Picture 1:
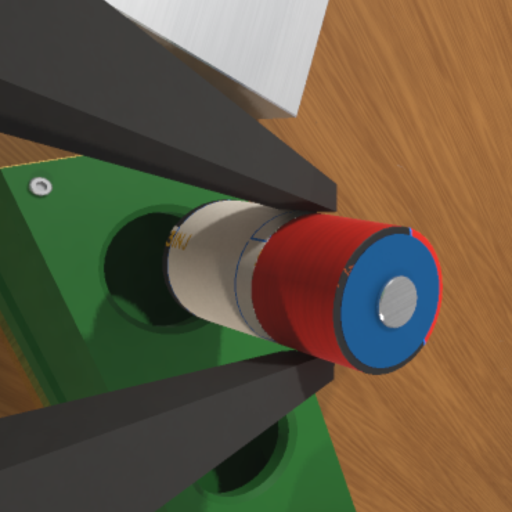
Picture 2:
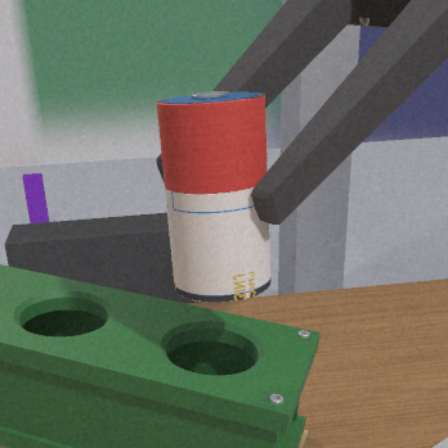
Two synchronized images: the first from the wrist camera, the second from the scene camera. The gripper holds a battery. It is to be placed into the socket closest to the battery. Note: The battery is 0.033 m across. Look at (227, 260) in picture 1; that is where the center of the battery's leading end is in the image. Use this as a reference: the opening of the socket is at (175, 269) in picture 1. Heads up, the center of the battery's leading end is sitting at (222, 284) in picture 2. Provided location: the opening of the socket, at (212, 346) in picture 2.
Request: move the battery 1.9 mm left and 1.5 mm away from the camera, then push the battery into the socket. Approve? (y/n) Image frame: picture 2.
No. Tilt the battery's back end 7.8° right and 4.2° toward the camera, pivoting on its tip. Then make that move, and push it straight in.
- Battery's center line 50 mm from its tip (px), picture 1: (359, 292)
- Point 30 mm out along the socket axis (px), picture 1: (236, 269)
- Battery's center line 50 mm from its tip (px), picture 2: (212, 134)
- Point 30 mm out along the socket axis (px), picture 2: (218, 271)
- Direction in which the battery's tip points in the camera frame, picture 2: [0.07, 0.91, 0.41]
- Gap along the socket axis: 25.9 mm
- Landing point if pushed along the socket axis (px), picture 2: (217, 348)
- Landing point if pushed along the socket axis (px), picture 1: (175, 261)
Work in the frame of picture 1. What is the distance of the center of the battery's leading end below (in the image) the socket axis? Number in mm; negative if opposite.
-2.4
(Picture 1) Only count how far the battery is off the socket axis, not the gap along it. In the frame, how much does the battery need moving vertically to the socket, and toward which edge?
2.4 mm, toward the bottom edge
